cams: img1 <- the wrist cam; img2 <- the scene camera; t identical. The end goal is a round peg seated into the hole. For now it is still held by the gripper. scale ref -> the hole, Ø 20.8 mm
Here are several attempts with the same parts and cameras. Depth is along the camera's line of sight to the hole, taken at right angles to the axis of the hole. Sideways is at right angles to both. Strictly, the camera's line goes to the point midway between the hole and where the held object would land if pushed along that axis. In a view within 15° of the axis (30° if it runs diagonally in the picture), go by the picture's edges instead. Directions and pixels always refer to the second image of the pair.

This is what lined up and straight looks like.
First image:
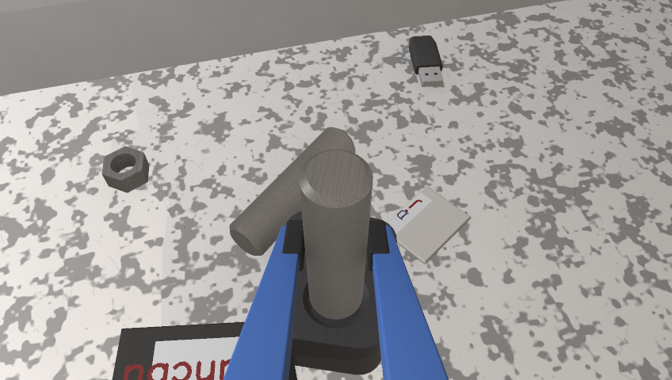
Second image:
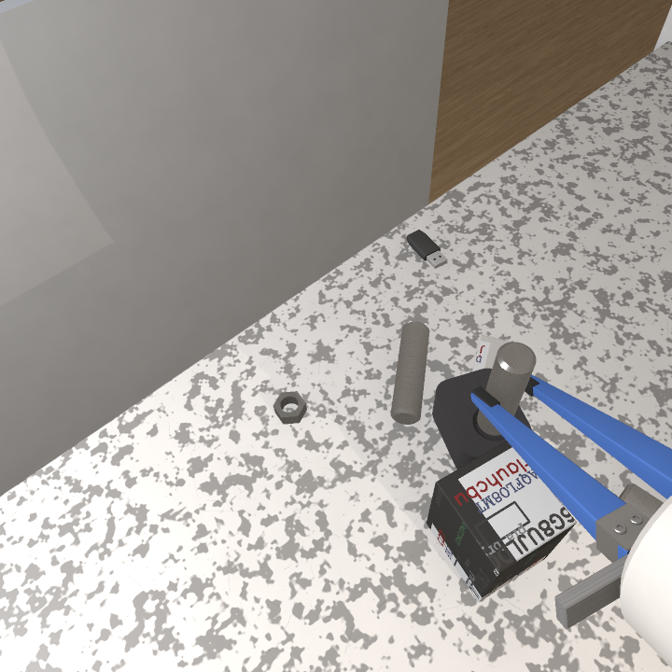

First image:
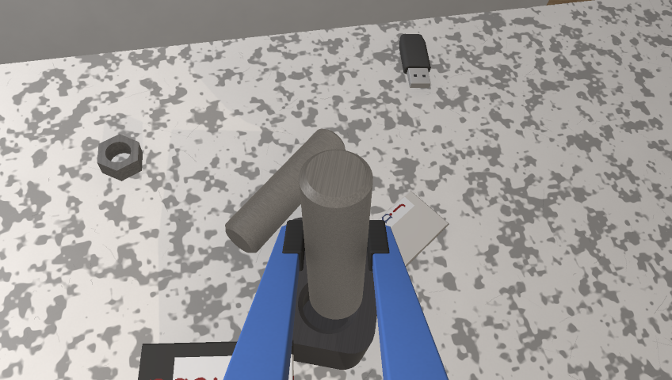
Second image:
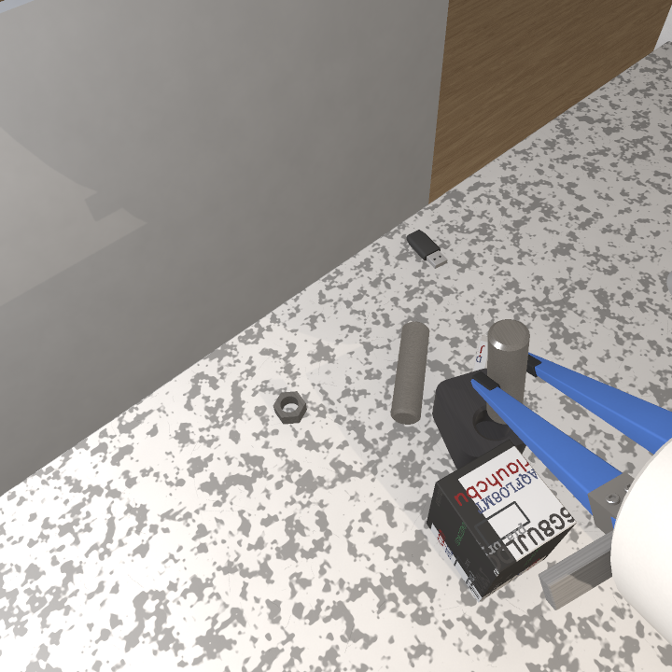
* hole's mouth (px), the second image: x=493, y=422
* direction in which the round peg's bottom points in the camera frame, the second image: [0.19, 0.61, 0.77]
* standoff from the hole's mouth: 20.3 mm

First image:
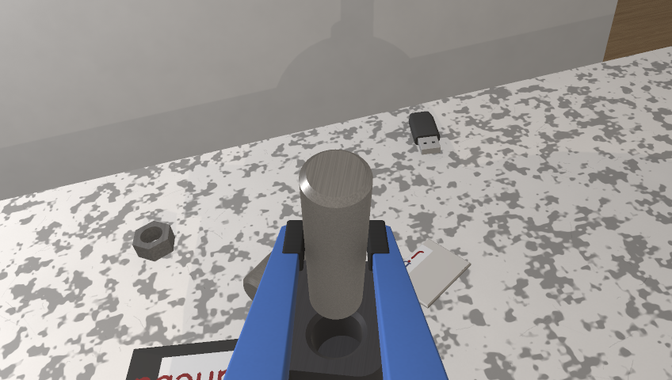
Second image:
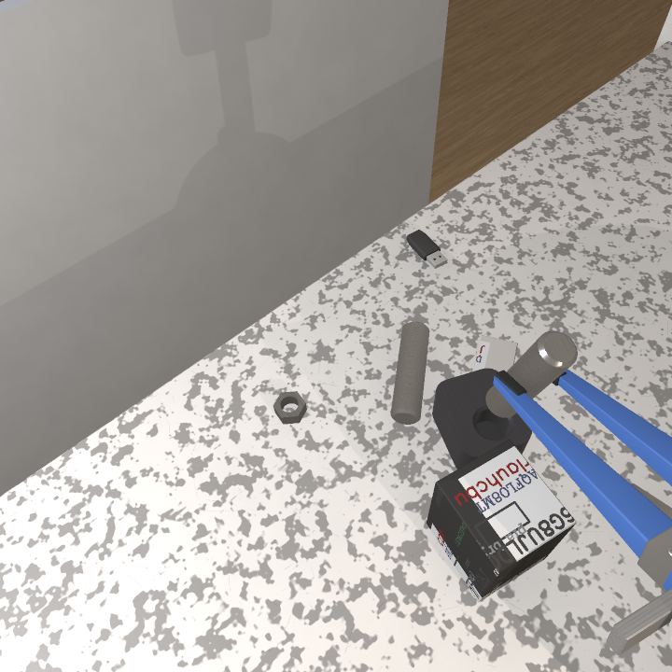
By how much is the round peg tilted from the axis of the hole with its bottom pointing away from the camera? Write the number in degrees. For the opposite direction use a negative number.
3
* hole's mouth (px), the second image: x=493, y=422
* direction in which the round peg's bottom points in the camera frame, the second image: [-0.13, 0.46, 0.88]
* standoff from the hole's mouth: 21.3 mm

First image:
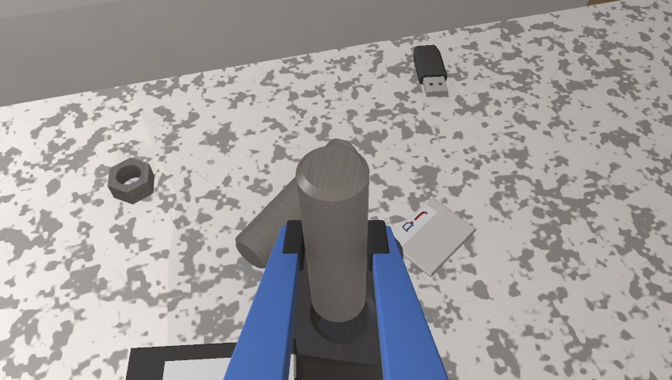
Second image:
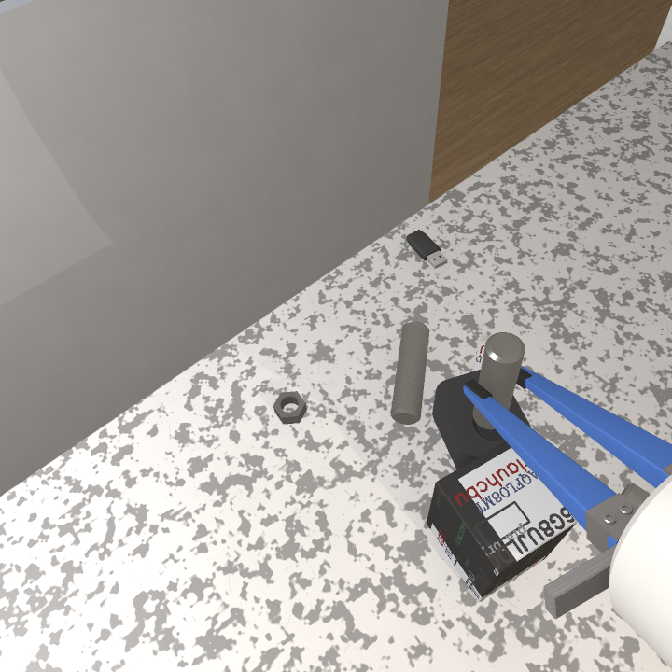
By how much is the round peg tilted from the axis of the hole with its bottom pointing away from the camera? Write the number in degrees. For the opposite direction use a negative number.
0
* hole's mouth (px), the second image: x=493, y=422
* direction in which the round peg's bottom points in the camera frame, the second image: [0.09, 0.60, 0.80]
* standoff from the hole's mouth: 4.0 mm
